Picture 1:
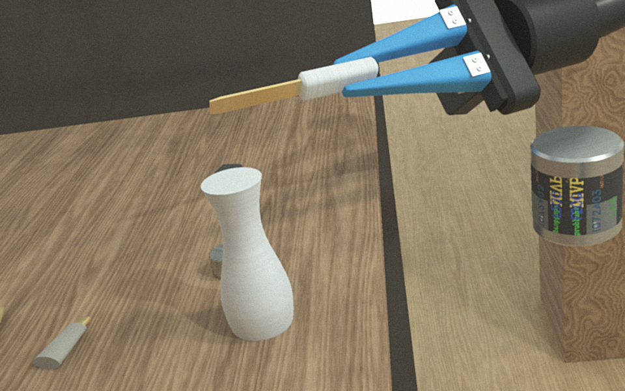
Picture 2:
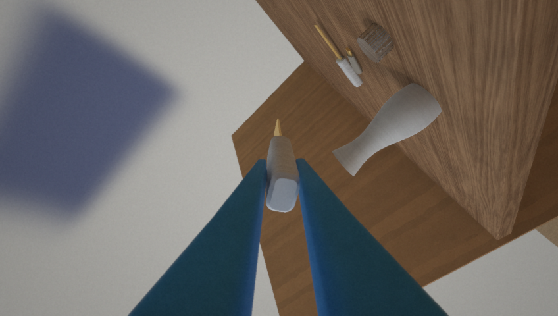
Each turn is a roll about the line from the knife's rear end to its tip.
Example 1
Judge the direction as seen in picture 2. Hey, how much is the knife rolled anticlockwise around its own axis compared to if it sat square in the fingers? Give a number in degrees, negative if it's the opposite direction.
-14

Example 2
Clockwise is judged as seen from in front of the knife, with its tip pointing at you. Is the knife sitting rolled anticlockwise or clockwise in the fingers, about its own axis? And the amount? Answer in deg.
14° anticlockwise

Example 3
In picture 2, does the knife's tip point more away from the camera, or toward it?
Away

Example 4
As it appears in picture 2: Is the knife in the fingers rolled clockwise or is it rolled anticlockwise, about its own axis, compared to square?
Clockwise
